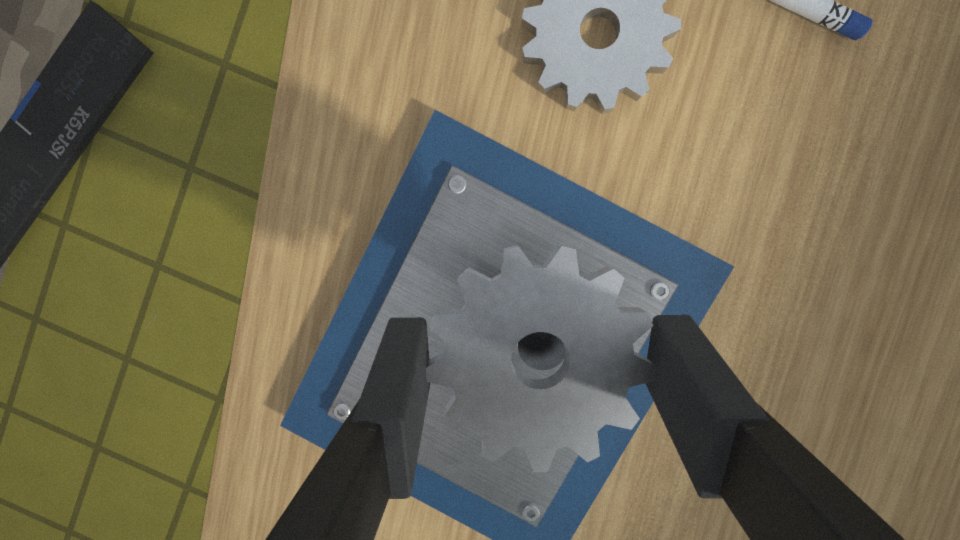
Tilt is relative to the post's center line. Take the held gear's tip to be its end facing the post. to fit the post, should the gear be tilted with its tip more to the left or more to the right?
right

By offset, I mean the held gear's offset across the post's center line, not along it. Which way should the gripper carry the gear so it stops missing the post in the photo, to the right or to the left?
It should carry it to the right.

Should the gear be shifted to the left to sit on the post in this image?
No
